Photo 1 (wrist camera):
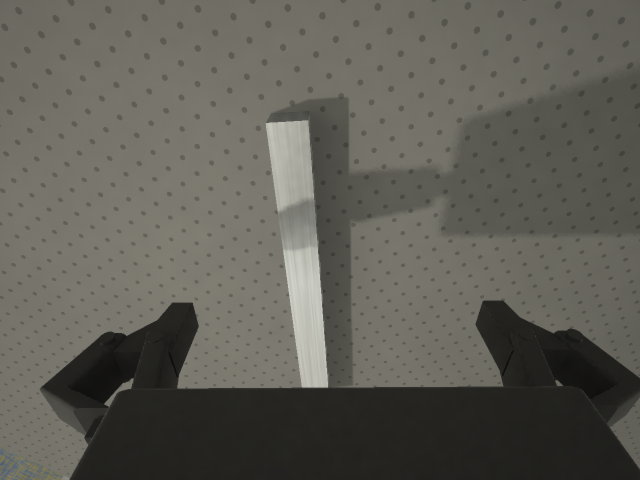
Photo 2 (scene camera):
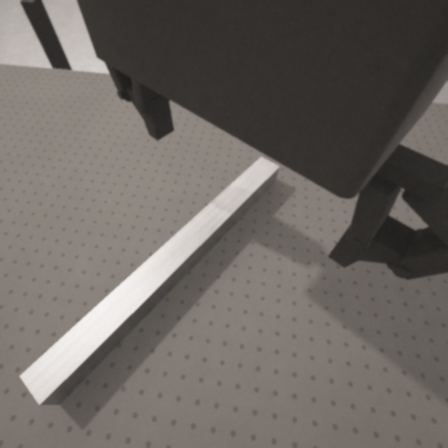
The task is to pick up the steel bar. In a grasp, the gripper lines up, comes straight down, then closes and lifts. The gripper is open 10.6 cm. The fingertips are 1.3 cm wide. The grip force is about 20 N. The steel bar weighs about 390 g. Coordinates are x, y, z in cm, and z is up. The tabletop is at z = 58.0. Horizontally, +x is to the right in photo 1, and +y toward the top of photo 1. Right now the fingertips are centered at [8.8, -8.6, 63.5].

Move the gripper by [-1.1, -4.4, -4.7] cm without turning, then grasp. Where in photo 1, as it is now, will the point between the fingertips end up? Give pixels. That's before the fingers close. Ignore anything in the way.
[311, 312]

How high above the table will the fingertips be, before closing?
0.8 cm

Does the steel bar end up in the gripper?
Yes.

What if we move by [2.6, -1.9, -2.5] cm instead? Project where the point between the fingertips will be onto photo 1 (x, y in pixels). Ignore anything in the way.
[389, 306]

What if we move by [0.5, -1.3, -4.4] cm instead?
[343, 271]

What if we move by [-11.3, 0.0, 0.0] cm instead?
[35, 314]

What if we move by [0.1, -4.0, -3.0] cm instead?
[333, 331]
